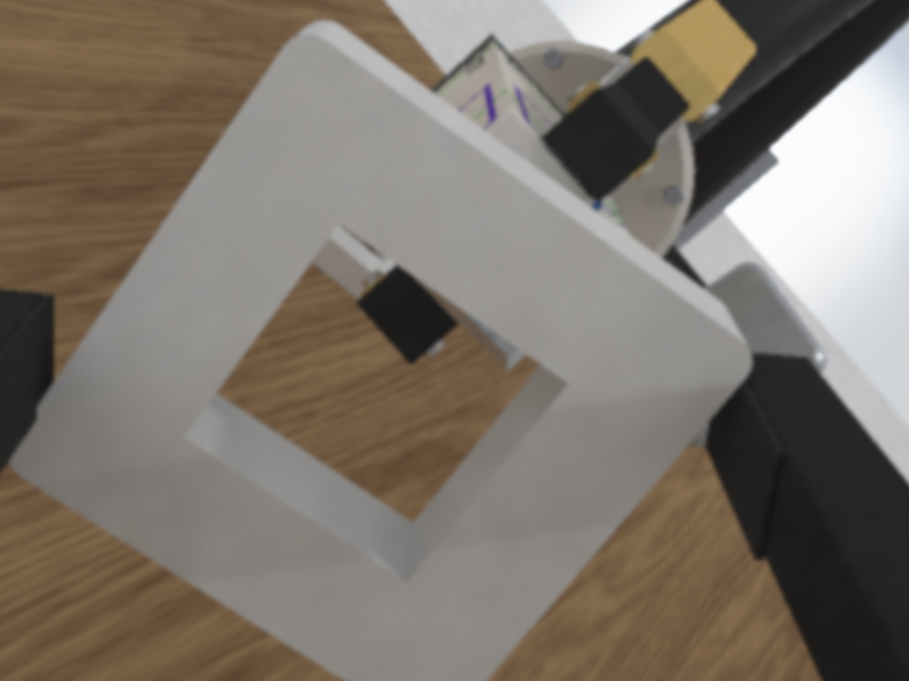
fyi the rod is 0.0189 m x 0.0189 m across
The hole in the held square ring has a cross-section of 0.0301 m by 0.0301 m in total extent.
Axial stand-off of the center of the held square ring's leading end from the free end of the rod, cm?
1.09 cm

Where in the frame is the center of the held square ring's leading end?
(383, 364)

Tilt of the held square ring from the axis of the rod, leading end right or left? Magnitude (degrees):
2° right

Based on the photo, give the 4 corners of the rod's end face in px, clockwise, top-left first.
(429, 276), (517, 198), (596, 282), (508, 357)

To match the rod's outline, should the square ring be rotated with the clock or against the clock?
with

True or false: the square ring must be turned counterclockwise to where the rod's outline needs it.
False

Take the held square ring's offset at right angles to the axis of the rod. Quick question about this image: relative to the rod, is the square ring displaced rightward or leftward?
It's displaced leftward.

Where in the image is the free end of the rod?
(513, 279)

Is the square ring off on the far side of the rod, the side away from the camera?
Yes

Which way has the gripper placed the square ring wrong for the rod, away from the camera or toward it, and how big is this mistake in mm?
Away from the camera, 6.9 mm.

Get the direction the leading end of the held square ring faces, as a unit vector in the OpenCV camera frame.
[0.02, -0.28, 0.96]

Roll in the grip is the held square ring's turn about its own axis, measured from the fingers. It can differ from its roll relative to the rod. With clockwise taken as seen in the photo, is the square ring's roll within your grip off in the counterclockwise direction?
No

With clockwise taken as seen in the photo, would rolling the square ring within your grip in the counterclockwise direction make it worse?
No

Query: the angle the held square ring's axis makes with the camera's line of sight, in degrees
22
